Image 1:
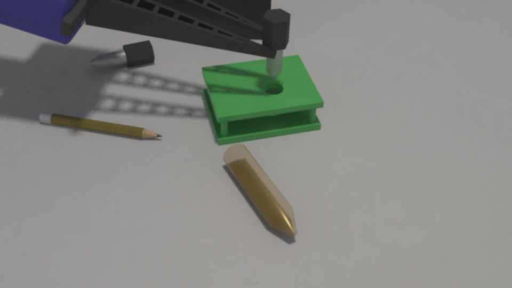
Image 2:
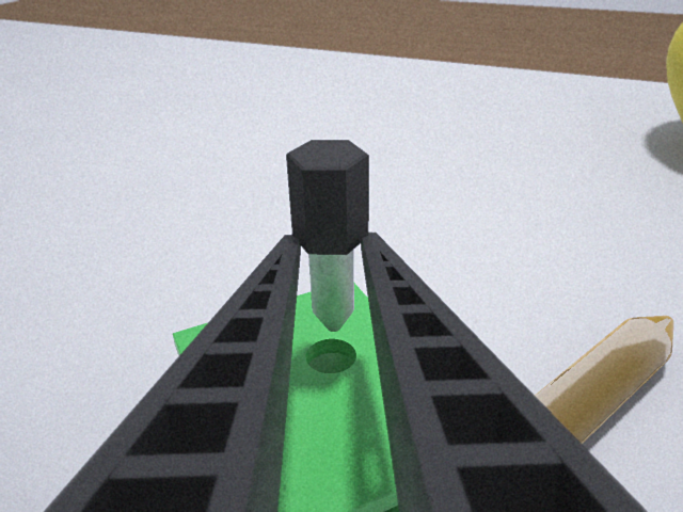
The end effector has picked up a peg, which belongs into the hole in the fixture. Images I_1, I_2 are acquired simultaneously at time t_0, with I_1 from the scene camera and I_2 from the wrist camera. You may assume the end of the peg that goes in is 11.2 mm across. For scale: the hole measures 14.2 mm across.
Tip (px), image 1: (273, 77)
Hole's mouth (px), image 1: (273, 88)
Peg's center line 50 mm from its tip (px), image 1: (276, 15)
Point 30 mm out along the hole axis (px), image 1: (275, 53)
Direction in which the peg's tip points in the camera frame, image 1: [-0.02, 0.73, 0.68]
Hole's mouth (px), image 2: (331, 355)
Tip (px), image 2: (333, 327)
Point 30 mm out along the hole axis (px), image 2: (327, 266)
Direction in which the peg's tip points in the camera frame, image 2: [0.02, 0.84, 0.54]
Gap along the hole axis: 10 mm
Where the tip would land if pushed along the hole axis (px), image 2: (334, 356)
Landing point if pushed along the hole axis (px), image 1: (272, 89)
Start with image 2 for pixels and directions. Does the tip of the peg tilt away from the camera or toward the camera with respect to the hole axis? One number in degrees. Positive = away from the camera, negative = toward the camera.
0
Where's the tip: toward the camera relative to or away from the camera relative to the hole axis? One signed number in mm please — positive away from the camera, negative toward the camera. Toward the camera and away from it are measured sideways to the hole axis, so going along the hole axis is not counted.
0
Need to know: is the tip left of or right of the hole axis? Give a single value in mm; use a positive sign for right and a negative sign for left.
+1
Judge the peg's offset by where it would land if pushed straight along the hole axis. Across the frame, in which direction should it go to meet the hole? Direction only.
left
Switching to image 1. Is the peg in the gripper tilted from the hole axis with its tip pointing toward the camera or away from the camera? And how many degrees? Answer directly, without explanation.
0°
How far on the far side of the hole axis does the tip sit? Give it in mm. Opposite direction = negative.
-1
